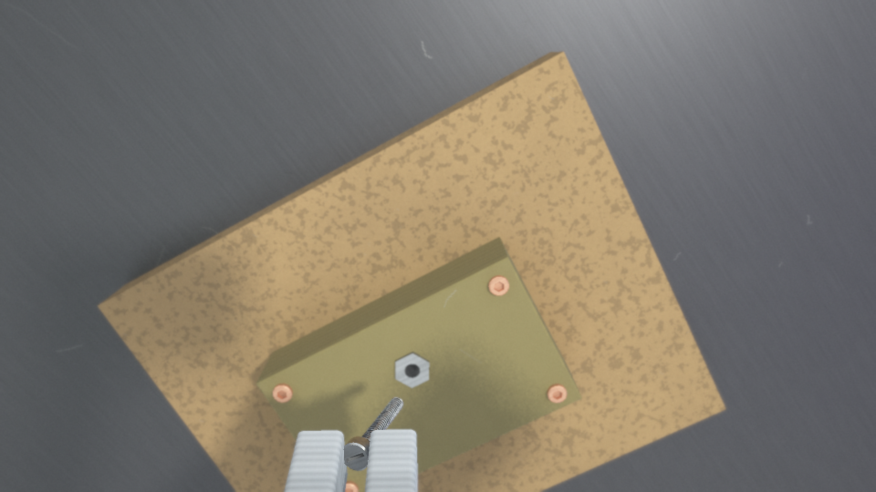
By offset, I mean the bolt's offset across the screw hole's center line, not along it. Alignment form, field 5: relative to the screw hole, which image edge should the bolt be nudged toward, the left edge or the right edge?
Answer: Right edge
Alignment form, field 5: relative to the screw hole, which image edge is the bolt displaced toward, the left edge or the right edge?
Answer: Left edge
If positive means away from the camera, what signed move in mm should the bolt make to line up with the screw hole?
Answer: +8 mm
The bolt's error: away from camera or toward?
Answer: Toward the camera.
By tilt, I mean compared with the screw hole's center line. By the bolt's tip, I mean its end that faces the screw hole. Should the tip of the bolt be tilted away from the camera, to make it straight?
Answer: No
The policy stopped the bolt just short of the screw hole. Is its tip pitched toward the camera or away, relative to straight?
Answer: Its tip is pitched away from the camera.
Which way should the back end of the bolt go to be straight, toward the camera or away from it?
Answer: Away from the camera, by 5°.
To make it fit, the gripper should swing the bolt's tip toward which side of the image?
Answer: Left
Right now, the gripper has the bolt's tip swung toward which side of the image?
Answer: Right
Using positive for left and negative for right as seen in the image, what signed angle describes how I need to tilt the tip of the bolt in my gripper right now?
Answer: 17°
